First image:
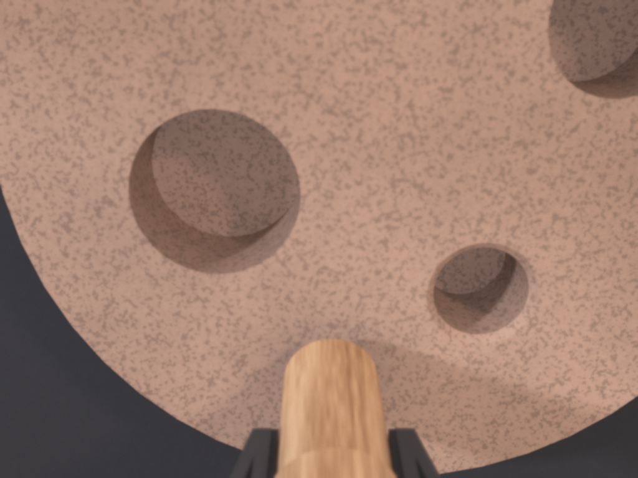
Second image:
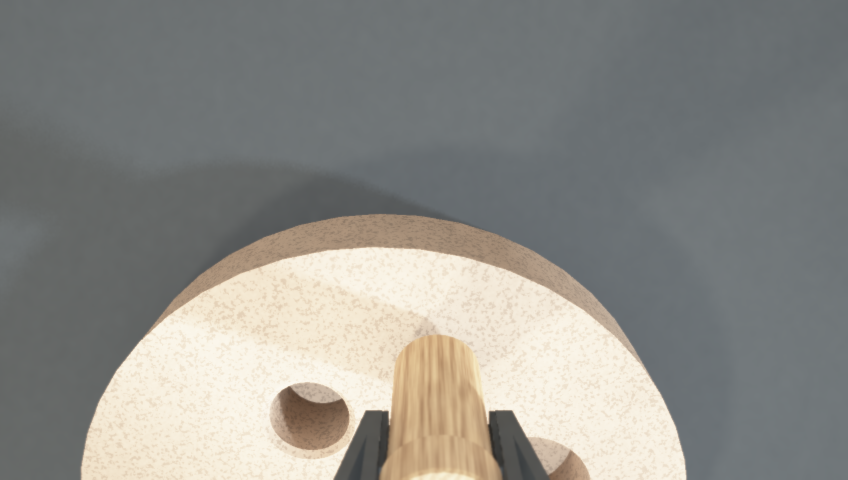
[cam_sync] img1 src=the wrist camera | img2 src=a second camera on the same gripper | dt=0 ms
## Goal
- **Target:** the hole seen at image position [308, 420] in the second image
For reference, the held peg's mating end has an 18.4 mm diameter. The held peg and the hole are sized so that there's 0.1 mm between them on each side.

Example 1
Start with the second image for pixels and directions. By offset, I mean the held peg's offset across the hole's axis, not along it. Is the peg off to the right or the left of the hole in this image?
The right
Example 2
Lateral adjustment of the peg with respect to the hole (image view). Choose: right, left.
Left
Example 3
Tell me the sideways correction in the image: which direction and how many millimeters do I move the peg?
Left, 26.8 mm
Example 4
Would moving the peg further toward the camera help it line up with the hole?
No
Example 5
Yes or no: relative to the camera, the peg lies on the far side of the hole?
No
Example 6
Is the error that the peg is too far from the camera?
No
